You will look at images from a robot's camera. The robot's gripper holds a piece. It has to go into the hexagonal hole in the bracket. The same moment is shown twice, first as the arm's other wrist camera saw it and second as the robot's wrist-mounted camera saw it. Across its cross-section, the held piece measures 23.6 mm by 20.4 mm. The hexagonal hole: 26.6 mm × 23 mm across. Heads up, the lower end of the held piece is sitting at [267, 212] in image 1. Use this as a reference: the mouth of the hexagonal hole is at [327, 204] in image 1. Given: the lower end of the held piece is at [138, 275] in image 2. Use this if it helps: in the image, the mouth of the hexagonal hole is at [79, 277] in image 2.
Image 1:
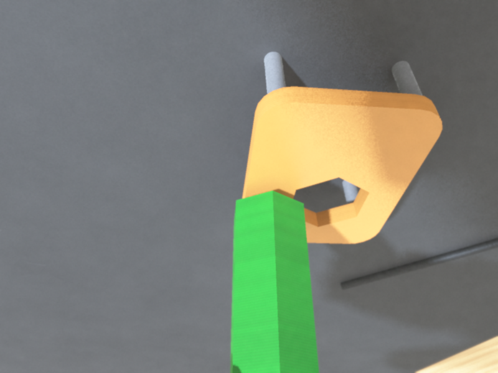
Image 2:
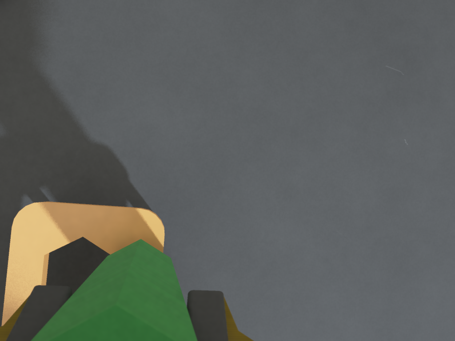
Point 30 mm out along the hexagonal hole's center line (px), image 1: [343, 292]
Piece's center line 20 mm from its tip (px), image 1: [269, 271]
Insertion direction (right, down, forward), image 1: [-0.04, -0.79, 0.61]
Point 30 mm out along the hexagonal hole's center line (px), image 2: [54, 301]
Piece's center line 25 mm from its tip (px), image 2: [134, 290]
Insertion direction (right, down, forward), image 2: [-0.14, 0.05, 0.99]
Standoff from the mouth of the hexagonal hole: 2.5 mm
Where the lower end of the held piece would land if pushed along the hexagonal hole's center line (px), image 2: [138, 273]
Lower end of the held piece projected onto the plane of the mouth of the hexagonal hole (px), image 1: [267, 206]
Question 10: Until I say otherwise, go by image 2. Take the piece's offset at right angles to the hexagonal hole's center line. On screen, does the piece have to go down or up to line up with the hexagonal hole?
Down
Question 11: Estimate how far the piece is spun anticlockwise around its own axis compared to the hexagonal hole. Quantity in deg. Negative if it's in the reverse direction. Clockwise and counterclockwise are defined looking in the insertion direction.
1.0
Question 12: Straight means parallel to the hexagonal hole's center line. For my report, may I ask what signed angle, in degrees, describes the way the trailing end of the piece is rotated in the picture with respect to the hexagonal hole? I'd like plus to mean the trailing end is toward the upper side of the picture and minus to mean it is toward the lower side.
+1.9°
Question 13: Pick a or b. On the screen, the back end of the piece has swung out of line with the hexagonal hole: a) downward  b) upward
b
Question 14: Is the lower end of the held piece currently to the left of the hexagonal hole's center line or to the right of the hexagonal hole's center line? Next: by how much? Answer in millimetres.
19.1 mm right
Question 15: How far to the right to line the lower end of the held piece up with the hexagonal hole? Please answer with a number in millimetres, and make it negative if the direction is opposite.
-19.1
